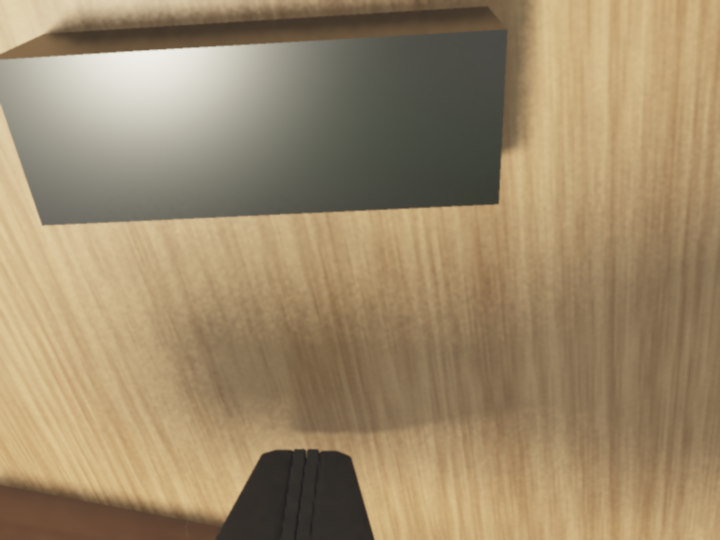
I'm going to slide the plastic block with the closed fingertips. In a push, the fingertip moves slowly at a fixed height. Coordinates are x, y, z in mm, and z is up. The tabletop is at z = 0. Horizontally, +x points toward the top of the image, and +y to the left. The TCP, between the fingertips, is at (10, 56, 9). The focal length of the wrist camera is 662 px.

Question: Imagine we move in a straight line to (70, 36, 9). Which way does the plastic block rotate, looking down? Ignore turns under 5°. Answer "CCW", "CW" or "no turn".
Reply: CCW

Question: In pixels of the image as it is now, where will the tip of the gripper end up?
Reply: (457, 104)
